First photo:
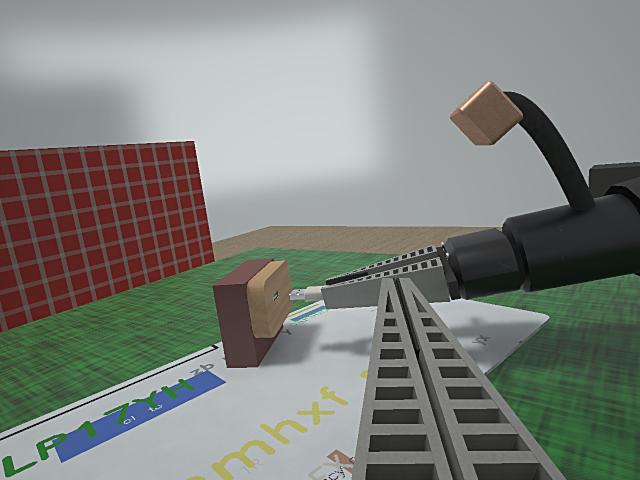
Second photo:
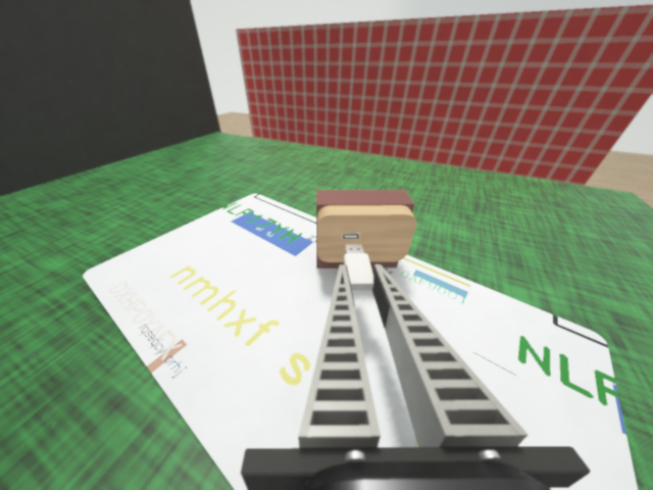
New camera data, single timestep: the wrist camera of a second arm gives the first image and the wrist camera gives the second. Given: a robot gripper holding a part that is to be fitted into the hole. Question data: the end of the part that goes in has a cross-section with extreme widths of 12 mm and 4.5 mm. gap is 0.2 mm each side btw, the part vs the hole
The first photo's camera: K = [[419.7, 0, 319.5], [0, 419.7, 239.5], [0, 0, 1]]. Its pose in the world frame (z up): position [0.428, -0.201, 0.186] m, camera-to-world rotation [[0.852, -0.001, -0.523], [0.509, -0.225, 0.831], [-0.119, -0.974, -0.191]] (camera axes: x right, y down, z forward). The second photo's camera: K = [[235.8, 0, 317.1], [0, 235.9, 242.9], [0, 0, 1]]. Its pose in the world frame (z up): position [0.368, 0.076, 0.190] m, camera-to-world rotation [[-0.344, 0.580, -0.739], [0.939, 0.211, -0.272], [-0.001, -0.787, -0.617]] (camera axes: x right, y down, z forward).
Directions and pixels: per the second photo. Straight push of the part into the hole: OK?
Yes. It's lined up and straight, so slide it straight in.
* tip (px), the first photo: [291, 294]
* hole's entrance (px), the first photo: [275, 296]
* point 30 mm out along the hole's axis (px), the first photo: [312, 293]
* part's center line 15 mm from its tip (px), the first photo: [309, 293]
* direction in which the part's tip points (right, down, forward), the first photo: [-0.98, 0.08, 0.19]
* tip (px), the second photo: [353, 246]
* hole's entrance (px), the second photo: [351, 236]
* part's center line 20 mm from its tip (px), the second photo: [357, 265]
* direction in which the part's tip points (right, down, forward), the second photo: [-0.01, -0.61, 0.79]
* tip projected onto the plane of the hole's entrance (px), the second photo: [351, 235]
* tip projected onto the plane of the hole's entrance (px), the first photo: [275, 295]
